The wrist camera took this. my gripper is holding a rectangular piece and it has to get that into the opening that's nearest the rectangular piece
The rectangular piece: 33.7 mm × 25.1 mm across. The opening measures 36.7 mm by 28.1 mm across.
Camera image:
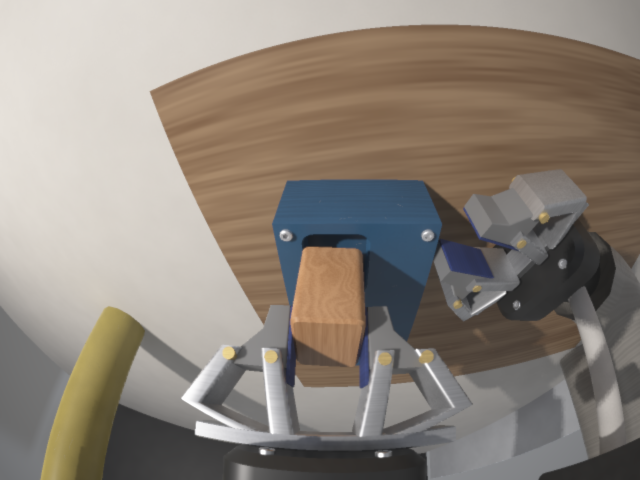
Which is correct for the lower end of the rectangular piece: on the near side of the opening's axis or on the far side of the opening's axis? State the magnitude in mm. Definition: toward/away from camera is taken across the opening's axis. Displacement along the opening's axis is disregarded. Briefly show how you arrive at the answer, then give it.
Leading end at [331, 274], opening at [336, 266]
Gap along the axis ≈ 4.0 mm
Pushed straight in, it lands at [332, 268]
Its miss has a component of 1.8 px to the far side
Scale that way ≈ 1.52 px/mm
Offset = 1.8 / 1.52 = 1.2 mm
So: 1.2 mm to the far side

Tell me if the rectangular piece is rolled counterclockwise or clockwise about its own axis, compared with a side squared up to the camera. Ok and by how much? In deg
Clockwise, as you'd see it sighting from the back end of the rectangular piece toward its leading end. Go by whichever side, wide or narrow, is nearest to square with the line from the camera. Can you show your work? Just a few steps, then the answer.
Across its leading end, its midline runs from [306, 273] to [356, 275]
Square to the camera, that would run from [306, 273] to [356, 276]
So it's rolled about 1° counterclockwise
So: 1° counterclockwise

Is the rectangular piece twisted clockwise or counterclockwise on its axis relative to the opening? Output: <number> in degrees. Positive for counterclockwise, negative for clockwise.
-3

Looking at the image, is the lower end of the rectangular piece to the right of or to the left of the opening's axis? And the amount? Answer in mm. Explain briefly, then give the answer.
Leading end at [331, 274], opening at [336, 266]
Gap along the axis ≈ 4.0 mm
Pushed straight in, it lands at [332, 268]
Its miss has a component of 4.2 px left
Scale that way ≈ 2.17 px/mm
Offset = 4.2 / 2.17 = 1.9 mm
So: 1.9 mm left

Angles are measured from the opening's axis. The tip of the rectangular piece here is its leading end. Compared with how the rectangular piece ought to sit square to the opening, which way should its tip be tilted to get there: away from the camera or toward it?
Toward it

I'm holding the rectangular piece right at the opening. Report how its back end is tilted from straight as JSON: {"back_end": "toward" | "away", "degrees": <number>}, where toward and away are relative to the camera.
{"back_end": "toward", "degrees": 2}

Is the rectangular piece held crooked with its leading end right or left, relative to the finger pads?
Right

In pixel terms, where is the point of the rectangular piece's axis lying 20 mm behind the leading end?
[329, 309]

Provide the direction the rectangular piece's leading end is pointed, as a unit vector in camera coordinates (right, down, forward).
[0.07, -0.62, 0.78]

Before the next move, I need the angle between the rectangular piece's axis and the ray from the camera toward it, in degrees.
45
